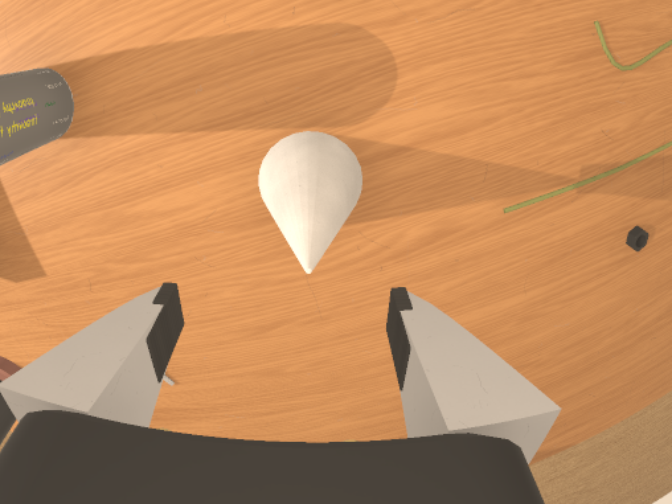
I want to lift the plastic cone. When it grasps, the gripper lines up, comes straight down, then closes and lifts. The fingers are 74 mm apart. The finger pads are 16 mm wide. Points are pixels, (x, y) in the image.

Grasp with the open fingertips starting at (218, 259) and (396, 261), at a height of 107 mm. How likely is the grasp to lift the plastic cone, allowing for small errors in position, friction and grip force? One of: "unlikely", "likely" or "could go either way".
could go either way
